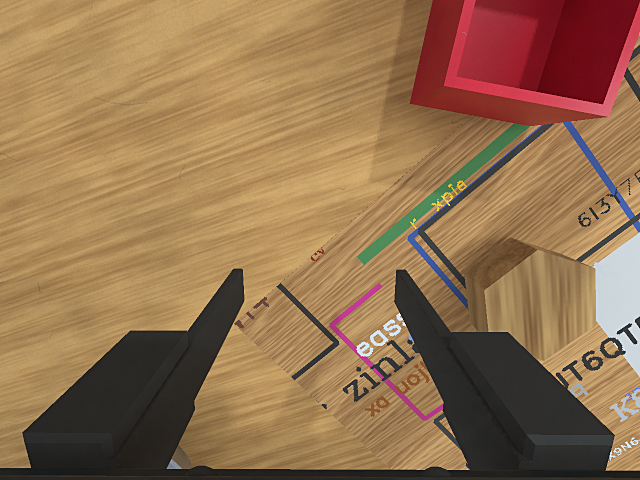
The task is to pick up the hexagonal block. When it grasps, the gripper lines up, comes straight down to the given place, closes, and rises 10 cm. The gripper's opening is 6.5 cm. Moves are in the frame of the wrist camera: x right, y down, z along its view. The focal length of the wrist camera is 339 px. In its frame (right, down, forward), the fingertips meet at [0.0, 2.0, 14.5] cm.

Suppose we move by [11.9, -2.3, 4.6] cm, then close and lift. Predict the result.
It slips out as the fingers close.
